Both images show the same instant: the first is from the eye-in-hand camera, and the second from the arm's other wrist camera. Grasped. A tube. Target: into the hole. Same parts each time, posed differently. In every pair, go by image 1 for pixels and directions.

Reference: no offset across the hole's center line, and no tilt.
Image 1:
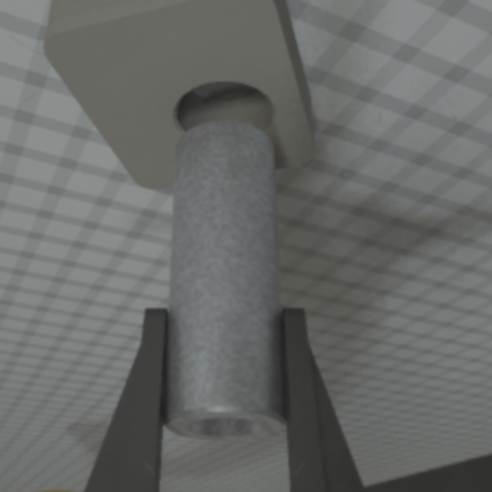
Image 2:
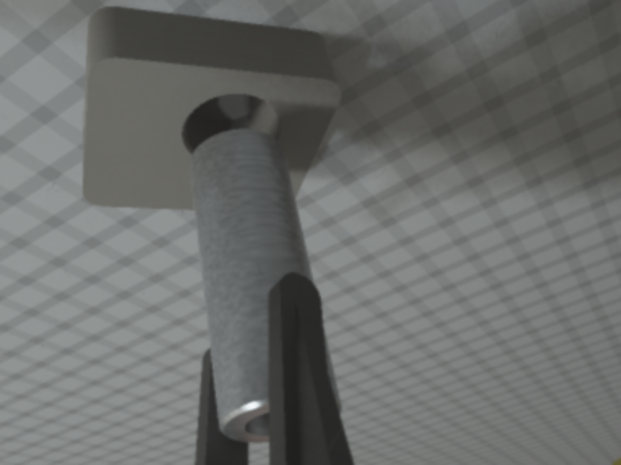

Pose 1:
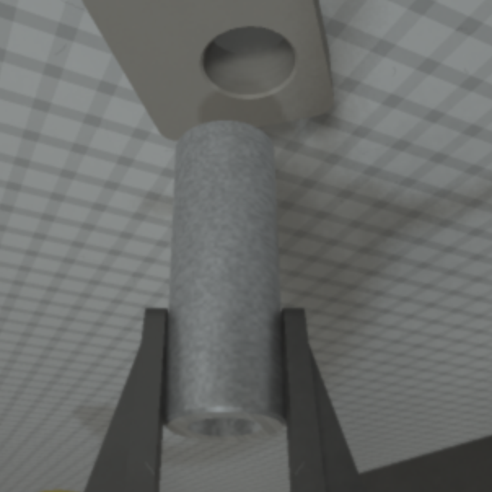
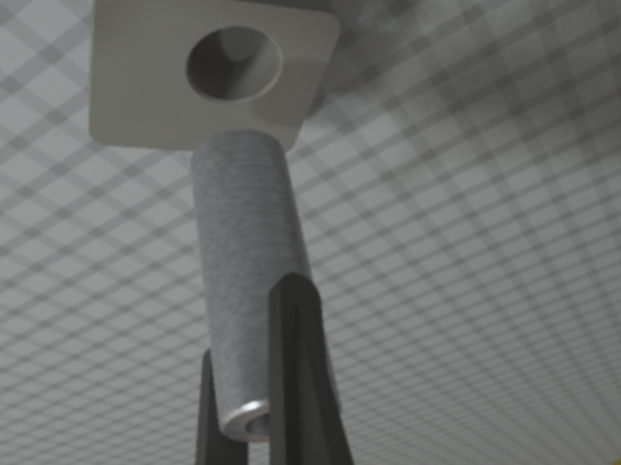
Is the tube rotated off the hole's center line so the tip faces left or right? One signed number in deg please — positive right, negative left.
0.0
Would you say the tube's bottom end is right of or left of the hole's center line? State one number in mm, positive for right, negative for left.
-6.6

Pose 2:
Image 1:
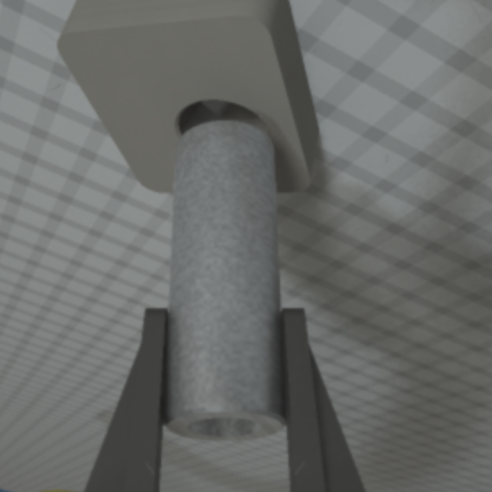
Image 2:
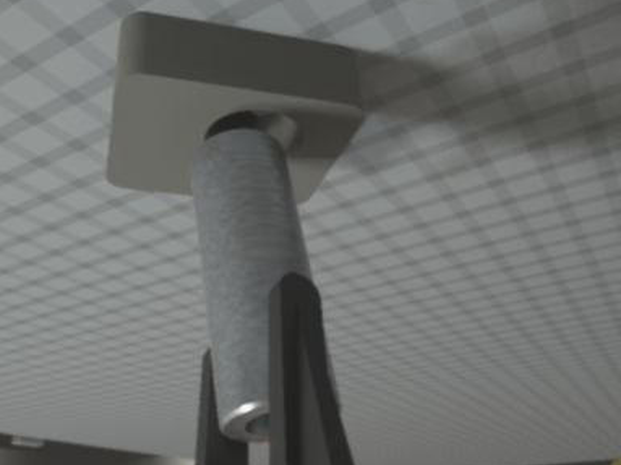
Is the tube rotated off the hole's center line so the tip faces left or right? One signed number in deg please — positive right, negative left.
-11.5
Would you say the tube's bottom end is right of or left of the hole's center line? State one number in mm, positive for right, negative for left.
1.5

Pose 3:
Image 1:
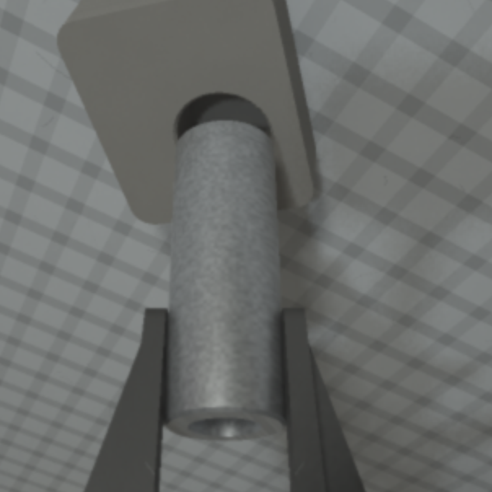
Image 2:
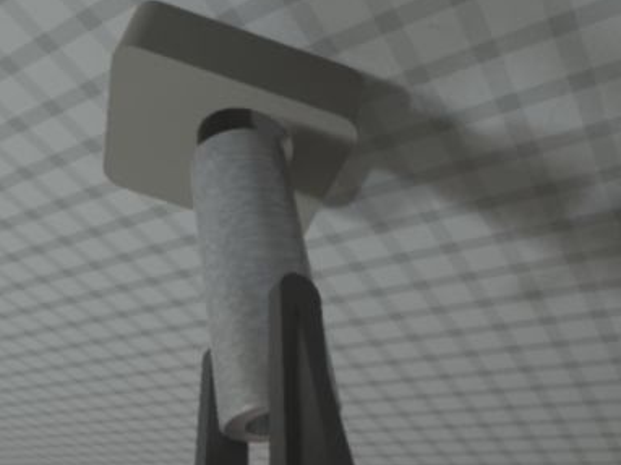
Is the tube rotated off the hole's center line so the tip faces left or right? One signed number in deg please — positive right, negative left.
-11.3
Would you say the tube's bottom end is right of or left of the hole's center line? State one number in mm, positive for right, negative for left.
1.3

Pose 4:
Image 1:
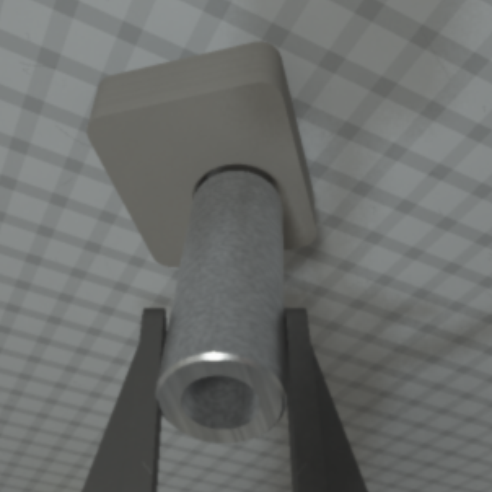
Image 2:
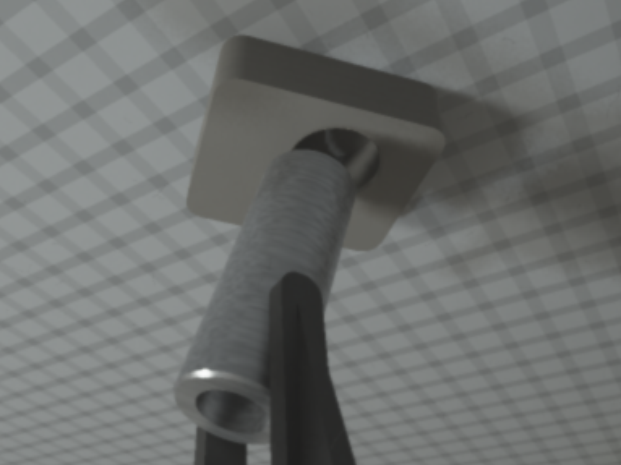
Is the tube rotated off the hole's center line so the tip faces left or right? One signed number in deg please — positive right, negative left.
1.8
